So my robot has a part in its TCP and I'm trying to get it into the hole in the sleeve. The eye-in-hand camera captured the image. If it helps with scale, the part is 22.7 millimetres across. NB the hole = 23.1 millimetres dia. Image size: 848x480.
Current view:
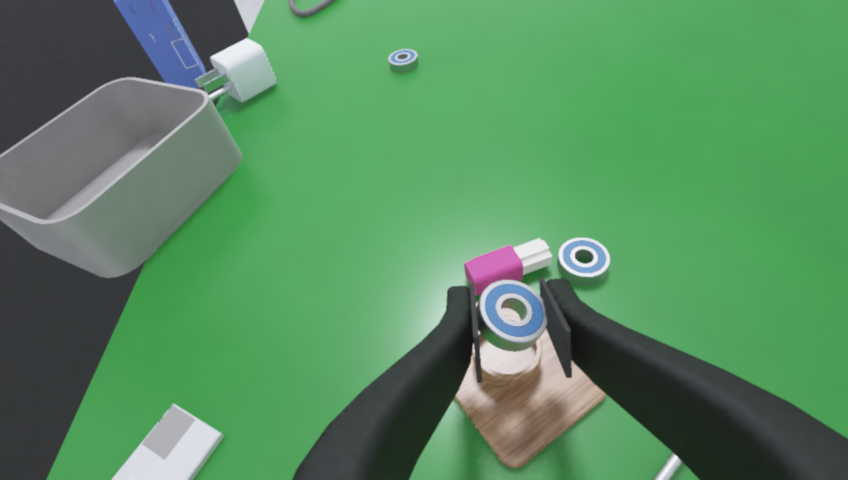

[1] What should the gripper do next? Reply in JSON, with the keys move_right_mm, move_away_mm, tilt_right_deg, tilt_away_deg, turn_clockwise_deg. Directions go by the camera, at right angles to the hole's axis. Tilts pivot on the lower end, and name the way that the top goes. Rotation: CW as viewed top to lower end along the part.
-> {"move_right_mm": -0.3, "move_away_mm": 4.9, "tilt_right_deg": -15, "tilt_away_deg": -1, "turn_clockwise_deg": 0}
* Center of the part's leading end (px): (508, 319)
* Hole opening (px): (506, 345)
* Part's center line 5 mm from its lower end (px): (512, 312)
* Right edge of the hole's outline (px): (536, 347)
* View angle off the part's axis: 33°
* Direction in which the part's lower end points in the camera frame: [-0.12, 0.61, 0.78]
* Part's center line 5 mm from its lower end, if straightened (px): (508, 312)
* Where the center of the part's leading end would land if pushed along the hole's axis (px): (506, 357)
